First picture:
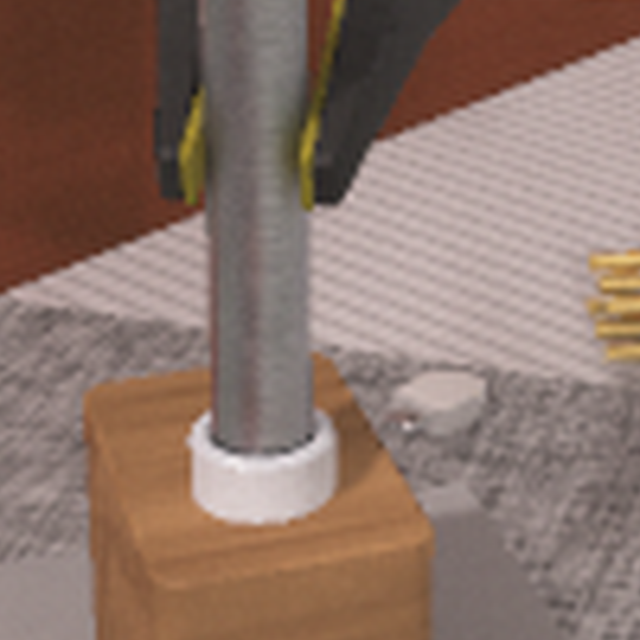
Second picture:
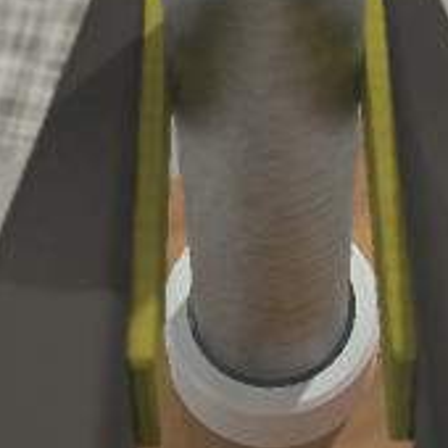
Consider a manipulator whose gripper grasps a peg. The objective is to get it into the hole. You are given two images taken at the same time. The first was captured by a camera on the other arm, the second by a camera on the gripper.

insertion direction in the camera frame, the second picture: [0.01, 0.58, 0.81]
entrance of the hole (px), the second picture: (271, 306)

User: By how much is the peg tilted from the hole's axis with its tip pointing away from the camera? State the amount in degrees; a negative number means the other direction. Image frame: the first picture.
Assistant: 0

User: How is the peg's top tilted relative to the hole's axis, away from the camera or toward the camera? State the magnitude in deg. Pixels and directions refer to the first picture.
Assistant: 0°
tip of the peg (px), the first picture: (262, 427)
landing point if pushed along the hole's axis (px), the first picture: (262, 429)
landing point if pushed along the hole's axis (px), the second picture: (271, 306)
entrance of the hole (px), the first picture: (262, 429)
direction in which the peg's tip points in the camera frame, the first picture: [-0.05, 0.93, 0.37]
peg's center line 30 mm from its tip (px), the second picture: (264, 33)
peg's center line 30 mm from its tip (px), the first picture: (256, 110)
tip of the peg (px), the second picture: (271, 305)
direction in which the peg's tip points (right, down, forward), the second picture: [0.01, 0.58, 0.81]
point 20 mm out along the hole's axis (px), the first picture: (258, 222)

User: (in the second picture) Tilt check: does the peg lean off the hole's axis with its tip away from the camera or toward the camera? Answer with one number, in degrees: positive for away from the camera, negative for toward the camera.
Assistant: 0
